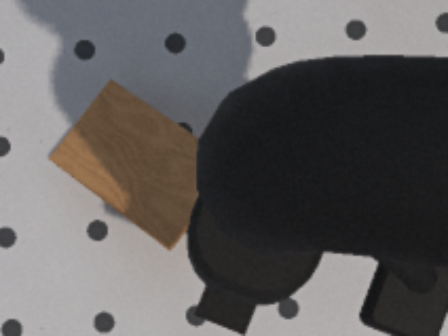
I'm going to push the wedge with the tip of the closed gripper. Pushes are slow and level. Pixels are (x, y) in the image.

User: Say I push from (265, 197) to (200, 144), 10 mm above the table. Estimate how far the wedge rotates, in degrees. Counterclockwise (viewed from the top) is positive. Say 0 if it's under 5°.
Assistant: 29
